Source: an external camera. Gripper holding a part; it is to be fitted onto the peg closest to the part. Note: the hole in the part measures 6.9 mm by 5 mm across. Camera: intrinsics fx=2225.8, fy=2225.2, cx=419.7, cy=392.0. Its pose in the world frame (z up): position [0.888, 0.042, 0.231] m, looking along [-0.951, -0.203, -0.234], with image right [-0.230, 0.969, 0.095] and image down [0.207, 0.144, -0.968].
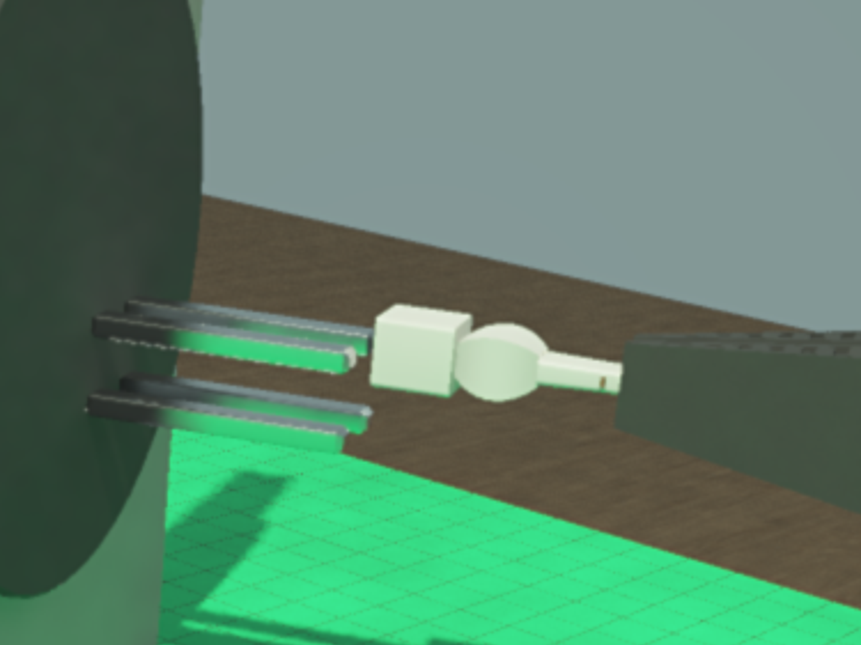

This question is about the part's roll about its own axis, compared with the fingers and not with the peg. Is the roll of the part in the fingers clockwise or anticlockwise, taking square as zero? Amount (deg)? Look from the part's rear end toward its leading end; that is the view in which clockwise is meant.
Anticlockwise, 5.1°
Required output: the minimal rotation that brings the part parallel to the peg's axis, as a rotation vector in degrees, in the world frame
[0, 0, 0]
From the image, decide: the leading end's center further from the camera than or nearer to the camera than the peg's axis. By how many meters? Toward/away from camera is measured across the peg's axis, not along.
0.0000 m
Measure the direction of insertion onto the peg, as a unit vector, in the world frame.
[0.00, -1.00, 0.00]
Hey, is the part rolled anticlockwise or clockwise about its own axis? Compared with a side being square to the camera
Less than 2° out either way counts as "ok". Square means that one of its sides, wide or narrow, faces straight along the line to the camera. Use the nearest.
Anticlockwise
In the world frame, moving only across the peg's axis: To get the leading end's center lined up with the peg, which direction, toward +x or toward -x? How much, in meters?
0.0000 m
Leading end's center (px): (383, 344)
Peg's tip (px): (376, 343)
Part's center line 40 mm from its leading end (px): (576, 372)
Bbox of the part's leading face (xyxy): [369, 303, 396, 386]
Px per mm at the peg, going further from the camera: 1.1
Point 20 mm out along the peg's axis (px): (472, 357)
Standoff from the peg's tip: 0.0015 m
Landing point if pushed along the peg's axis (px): (376, 343)
